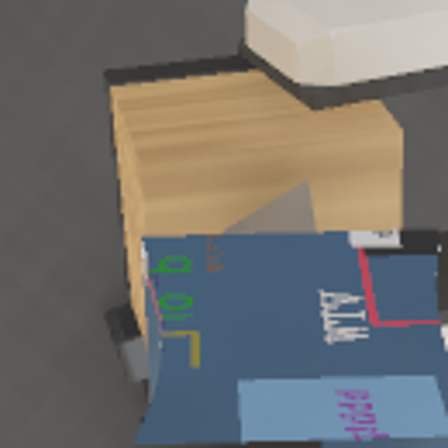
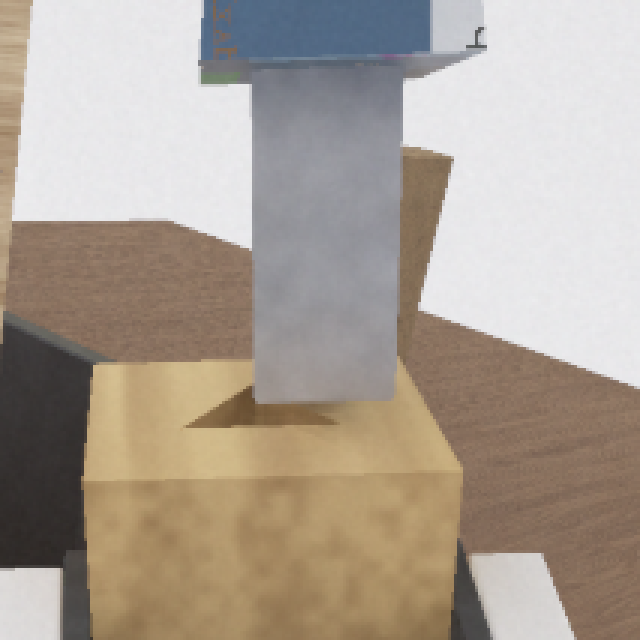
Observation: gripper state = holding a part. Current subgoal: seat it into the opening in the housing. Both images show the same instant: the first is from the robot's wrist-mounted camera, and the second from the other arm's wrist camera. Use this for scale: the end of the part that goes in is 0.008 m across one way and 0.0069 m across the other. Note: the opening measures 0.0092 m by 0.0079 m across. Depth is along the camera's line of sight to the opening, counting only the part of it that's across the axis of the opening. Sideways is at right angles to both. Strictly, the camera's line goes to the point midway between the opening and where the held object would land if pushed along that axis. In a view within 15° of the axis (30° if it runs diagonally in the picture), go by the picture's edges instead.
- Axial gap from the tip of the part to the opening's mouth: 0.8 mm
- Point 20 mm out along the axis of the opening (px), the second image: (260,34)
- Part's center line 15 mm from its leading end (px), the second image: (323,117)
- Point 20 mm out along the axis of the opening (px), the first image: (331,376)
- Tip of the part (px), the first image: (279,227)
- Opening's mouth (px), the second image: (258,411)
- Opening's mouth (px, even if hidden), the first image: (277,267)
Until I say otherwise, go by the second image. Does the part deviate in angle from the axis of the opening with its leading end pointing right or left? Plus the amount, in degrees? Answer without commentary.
Right, 1°
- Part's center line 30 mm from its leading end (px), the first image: (300,405)
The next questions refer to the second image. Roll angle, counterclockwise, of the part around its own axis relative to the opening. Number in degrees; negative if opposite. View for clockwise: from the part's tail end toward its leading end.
-2
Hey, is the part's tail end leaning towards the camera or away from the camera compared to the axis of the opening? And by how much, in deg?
Away, 9°
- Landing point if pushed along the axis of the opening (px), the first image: (276,223)
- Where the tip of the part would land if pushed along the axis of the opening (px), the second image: (321,410)
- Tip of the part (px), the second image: (321,396)
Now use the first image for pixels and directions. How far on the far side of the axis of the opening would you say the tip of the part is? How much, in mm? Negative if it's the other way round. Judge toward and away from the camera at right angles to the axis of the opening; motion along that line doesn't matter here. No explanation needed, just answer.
-3.3
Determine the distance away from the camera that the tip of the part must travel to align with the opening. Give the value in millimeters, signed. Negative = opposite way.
3.3
